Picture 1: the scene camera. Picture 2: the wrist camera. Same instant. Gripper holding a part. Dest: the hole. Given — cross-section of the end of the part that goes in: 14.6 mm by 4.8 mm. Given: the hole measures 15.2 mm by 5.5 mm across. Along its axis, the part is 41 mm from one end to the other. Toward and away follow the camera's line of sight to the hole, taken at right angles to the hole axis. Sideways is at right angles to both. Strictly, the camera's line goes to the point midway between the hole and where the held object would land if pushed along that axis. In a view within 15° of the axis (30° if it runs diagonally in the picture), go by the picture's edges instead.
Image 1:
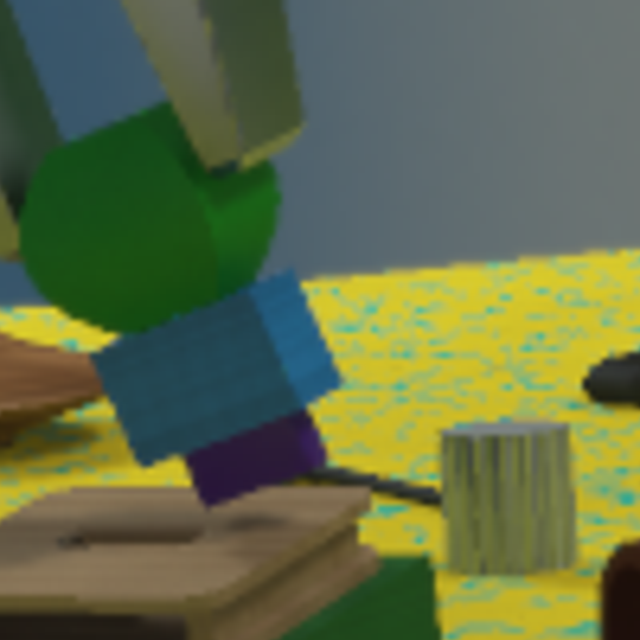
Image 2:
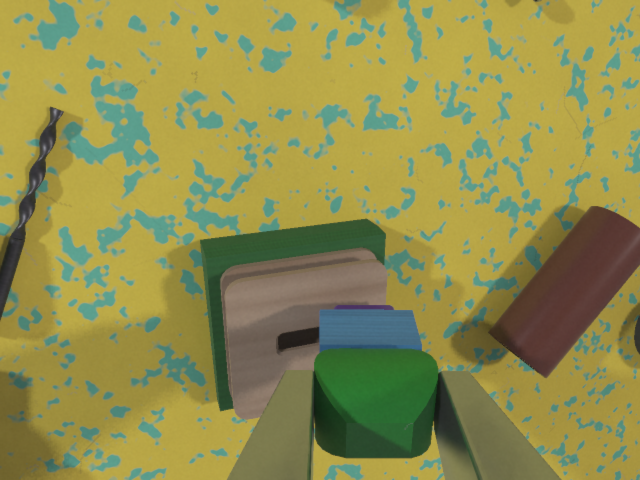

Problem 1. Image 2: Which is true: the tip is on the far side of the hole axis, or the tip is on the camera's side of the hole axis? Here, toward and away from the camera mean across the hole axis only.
Camera's side
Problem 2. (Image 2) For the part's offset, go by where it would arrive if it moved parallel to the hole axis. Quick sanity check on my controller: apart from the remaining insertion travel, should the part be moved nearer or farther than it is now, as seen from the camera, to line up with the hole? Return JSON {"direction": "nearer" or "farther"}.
{"direction": "farther"}
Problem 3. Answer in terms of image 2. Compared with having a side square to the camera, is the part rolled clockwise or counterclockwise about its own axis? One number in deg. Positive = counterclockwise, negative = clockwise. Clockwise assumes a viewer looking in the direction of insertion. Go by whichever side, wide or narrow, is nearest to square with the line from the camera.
-8
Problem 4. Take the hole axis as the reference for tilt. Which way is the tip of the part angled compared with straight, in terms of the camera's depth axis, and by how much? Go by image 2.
Away from the camera, 9°
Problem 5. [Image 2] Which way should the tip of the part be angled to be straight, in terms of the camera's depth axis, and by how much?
Toward the camera, 9°
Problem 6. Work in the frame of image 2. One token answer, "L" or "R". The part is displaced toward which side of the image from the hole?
R
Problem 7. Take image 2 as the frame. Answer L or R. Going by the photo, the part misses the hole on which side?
R
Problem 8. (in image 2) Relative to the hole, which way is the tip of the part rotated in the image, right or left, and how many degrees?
Right, 16 degrees
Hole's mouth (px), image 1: (131, 536)
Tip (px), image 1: (267, 484)
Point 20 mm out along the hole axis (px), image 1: (102, 354)
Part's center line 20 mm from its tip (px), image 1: (190, 310)
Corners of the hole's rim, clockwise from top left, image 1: (55, 544), (80, 529), (206, 529), (182, 544)
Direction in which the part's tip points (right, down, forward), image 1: [0.40, 0.92, -0.03]
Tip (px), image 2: (363, 313)
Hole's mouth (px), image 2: (308, 339)
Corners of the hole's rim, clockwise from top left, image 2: (278, 335), (337, 325), (337, 343), (279, 354)
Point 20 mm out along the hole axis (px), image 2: (335, 392)
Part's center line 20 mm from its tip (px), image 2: (369, 364)
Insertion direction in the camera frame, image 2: [-0.30, -0.40, 0.87]
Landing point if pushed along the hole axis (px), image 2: (358, 305)
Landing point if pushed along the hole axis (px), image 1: (272, 516)
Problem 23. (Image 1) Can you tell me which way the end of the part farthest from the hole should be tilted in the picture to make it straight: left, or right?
Right
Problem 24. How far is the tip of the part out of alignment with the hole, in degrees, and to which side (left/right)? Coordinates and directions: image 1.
15 degrees, right
